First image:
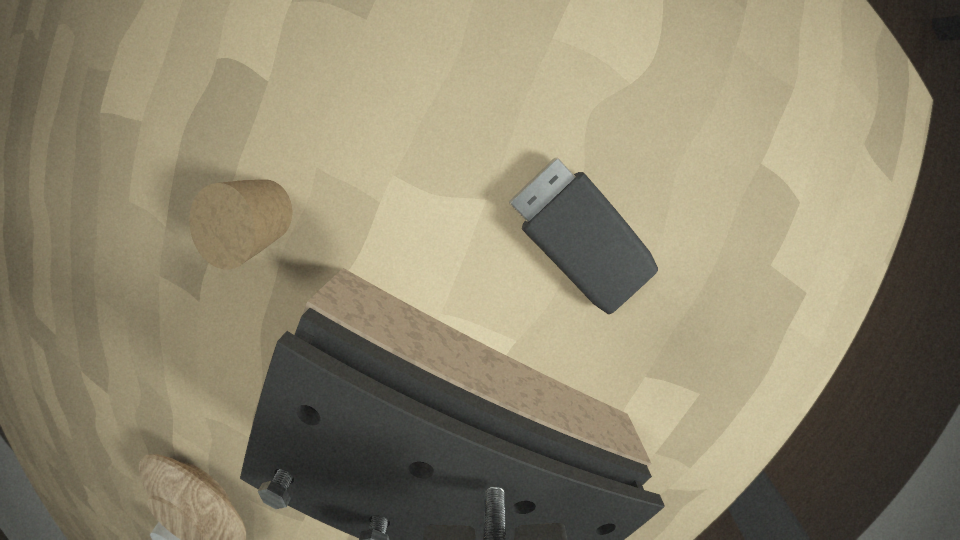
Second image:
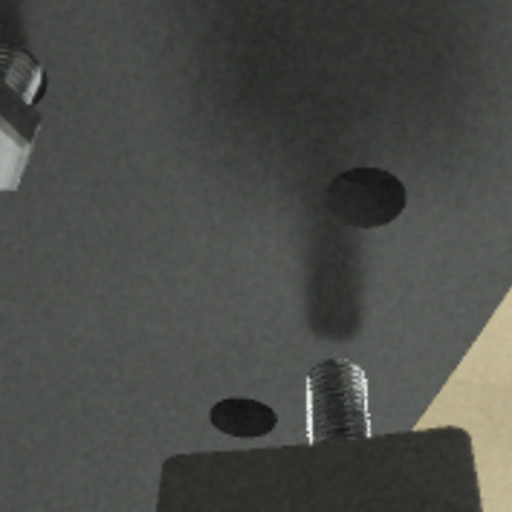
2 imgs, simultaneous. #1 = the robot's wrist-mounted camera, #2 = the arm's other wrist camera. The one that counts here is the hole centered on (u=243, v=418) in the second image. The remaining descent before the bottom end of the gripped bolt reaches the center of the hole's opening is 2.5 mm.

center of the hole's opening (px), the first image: (524,507)
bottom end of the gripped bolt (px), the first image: (494,492)
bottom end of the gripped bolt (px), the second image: (336,375)
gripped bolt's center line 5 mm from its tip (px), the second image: (338,416)
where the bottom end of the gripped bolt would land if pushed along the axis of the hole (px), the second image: (336,354)
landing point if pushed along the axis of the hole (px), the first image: (494,485)
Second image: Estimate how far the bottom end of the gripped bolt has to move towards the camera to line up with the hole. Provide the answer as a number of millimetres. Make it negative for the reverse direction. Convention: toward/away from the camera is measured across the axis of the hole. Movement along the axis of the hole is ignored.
-10
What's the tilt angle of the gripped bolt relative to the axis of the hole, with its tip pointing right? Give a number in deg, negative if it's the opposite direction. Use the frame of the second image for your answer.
-4
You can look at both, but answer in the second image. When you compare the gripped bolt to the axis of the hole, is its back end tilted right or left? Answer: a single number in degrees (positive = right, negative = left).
4
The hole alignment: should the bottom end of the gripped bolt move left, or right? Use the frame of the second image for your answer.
left
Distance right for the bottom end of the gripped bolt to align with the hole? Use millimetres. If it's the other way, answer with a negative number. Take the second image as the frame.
-8
